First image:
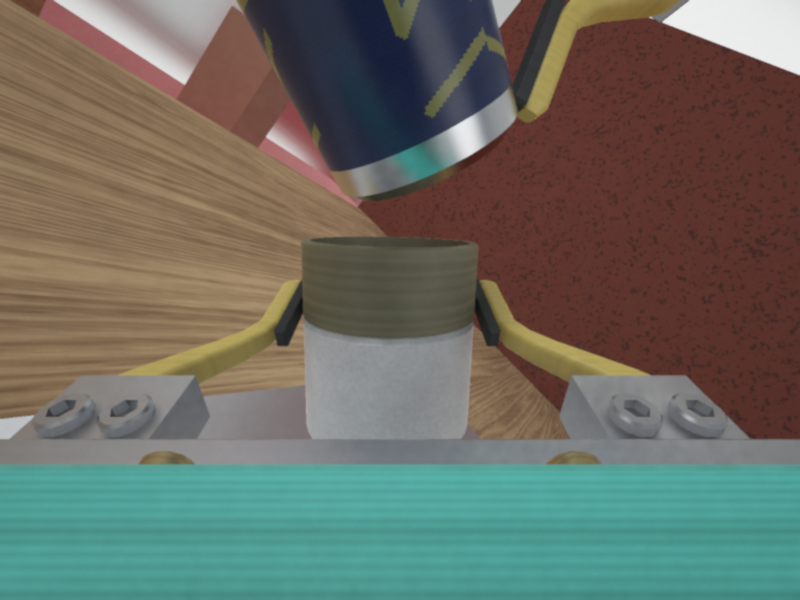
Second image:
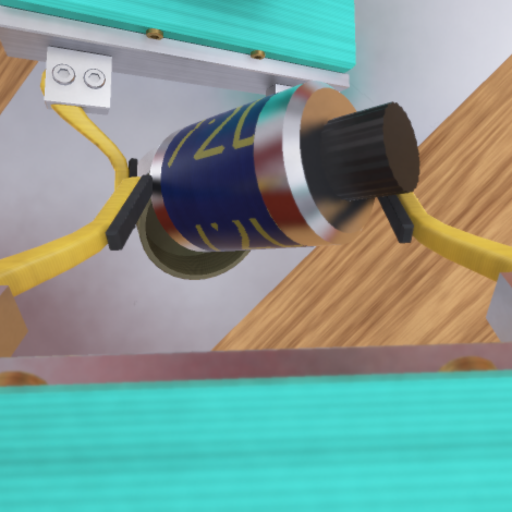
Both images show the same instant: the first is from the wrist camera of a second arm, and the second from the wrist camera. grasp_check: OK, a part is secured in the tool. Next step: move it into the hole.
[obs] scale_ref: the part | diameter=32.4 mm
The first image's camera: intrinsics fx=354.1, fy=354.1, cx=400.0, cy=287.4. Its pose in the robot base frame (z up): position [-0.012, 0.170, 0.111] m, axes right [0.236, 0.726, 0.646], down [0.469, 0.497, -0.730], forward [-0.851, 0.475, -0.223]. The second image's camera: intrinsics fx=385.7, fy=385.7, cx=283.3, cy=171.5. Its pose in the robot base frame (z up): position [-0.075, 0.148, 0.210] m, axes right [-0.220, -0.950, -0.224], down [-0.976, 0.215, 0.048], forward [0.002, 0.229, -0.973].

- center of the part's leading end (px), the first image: (427, 159)
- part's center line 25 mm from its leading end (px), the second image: (274, 173)
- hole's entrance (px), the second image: (205, 221)
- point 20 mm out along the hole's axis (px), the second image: (224, 246)
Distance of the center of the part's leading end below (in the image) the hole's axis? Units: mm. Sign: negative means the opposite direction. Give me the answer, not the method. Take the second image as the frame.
-14.9
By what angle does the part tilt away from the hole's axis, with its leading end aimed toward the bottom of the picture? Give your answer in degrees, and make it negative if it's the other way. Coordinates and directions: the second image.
17
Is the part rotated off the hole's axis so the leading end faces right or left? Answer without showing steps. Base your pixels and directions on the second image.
left
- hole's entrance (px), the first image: (390, 240)
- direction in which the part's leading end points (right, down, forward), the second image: [-0.78, 0.16, 0.60]
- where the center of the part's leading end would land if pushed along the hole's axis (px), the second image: (188, 176)
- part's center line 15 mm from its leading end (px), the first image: (391, 68)
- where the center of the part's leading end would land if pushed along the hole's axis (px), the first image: (424, 246)
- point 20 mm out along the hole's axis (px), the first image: (392, 146)
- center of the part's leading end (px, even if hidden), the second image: (200, 188)
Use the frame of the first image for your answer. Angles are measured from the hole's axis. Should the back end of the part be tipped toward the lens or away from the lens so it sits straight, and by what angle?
Away from the lens, 24°
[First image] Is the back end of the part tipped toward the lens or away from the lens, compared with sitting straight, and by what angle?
Toward the lens, 24°
